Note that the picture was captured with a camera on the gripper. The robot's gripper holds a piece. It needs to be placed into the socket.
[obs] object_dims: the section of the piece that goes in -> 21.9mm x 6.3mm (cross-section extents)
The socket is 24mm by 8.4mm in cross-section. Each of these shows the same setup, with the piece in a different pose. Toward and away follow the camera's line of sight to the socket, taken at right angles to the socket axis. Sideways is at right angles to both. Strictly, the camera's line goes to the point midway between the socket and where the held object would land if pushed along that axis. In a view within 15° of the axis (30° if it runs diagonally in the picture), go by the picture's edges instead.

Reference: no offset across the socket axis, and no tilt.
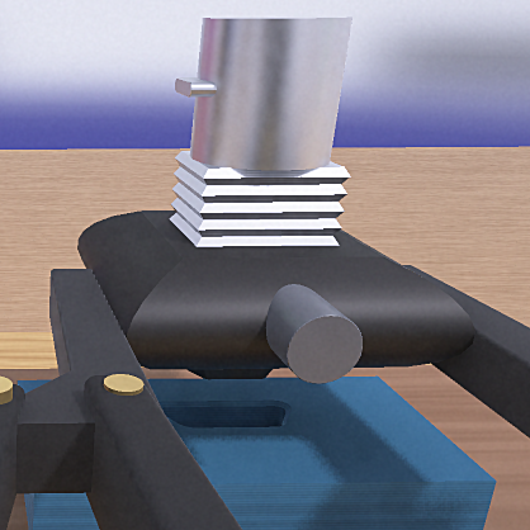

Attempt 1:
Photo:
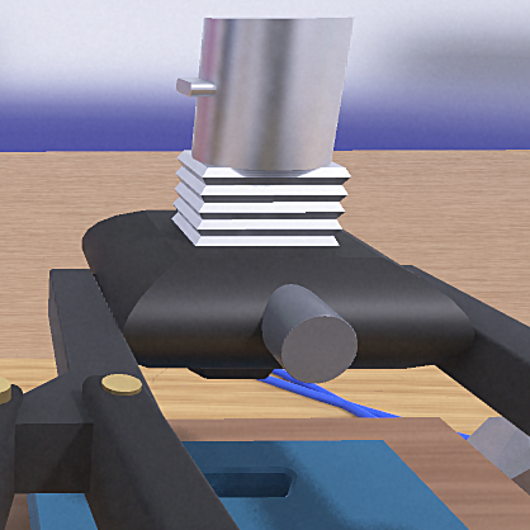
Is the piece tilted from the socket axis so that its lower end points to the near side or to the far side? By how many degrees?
0 deg
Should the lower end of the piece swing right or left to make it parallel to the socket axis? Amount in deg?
0 deg
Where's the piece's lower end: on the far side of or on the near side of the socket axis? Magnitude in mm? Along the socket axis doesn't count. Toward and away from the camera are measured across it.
far side, 1.1 mm
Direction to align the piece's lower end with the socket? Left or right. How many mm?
right, 2.5 mm

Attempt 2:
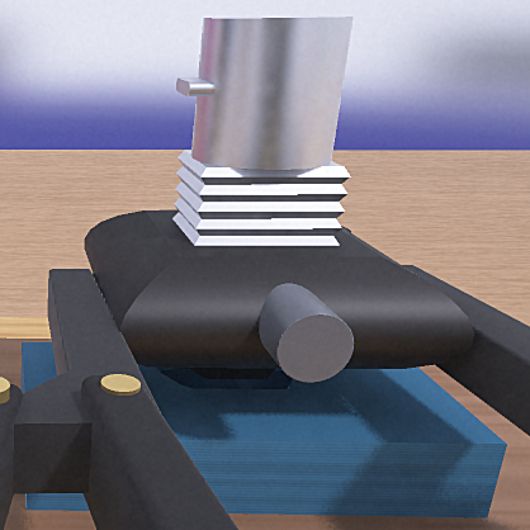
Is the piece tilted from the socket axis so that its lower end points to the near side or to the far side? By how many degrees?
0 deg
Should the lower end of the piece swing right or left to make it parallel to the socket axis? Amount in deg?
0 deg
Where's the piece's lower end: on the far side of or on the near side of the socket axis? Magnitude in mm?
near side, 0.3 mm
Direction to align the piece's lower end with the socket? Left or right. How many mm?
left, 0.3 mm

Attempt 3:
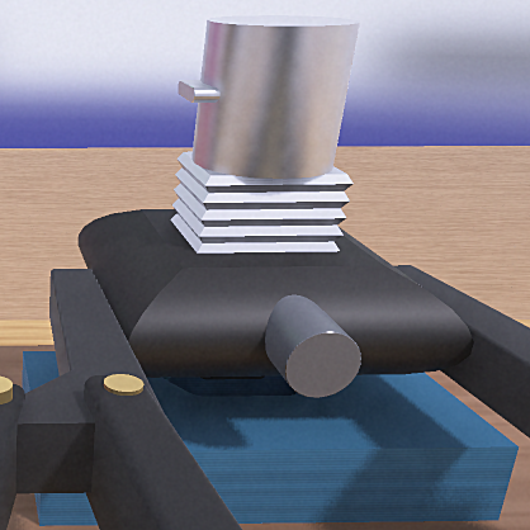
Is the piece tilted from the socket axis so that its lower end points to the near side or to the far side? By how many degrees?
far side, 3 deg
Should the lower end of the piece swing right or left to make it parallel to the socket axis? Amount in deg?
right, 1 deg
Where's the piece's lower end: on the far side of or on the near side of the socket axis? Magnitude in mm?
far side, 1.8 mm
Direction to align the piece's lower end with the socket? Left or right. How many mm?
right, 1.6 mm

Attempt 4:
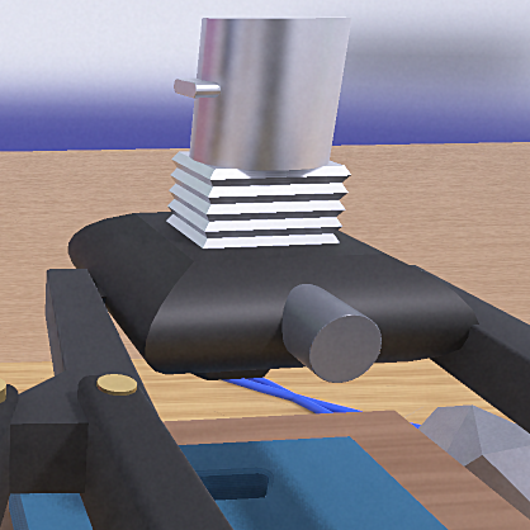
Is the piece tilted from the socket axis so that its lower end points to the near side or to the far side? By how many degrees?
0 deg
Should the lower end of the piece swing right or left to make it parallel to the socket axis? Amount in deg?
0 deg
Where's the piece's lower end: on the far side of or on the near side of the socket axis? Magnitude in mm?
near side, 0.2 mm
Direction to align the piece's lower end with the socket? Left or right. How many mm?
left, 0.5 mm

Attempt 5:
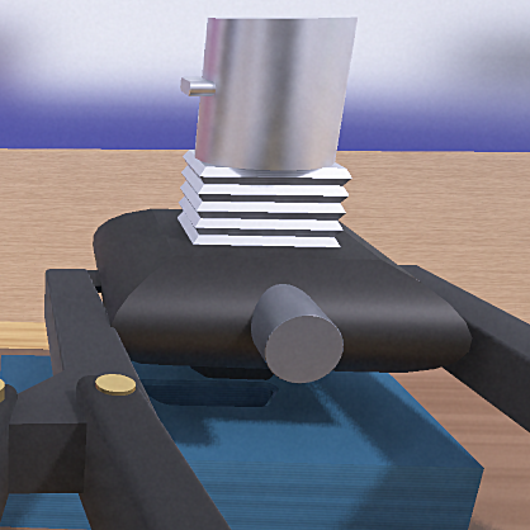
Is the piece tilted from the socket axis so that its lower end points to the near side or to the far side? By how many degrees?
0 deg
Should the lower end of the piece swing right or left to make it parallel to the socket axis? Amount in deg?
0 deg
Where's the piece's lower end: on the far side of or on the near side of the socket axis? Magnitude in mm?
far side, 3.9 mm
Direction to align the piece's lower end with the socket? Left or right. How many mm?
left, 4.1 mm

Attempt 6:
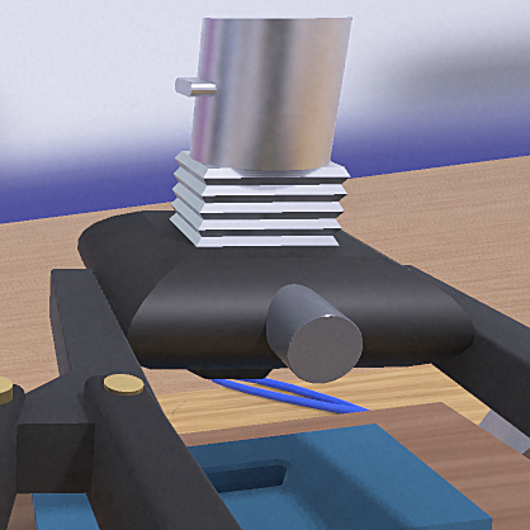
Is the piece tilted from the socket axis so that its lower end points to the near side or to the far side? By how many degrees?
far side, 3 deg
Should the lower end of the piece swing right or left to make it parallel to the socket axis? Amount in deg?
right, 8 deg
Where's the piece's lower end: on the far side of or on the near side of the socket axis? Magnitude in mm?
near side, 2.5 mm
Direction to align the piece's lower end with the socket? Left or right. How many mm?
left, 1.4 mm

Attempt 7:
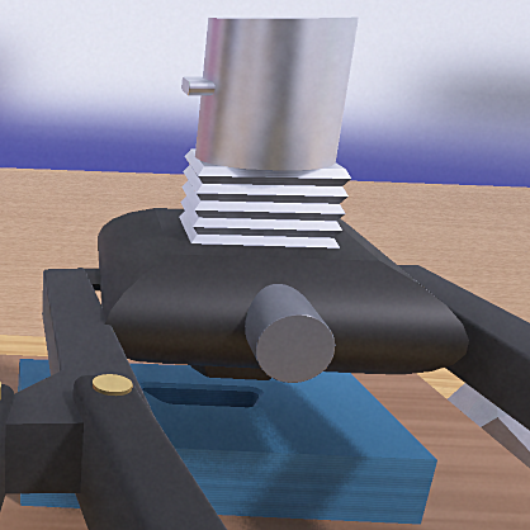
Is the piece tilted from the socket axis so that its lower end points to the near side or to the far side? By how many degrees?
far side, 2 deg
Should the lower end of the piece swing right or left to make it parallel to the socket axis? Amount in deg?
left, 1 deg
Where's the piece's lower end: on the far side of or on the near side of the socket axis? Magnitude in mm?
near side, 15.1 mm
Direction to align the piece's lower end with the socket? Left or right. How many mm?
left, 5.1 mm
